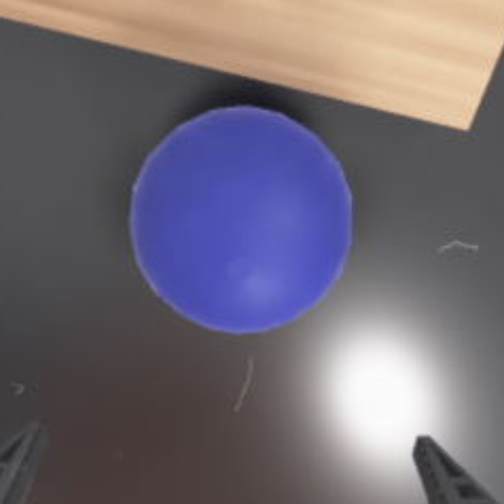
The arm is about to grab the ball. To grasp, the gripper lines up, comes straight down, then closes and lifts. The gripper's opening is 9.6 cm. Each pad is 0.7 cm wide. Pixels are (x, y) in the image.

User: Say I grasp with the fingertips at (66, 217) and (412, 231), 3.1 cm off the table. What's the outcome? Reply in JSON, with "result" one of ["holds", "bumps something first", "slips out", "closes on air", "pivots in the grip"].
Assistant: {"result": "holds"}
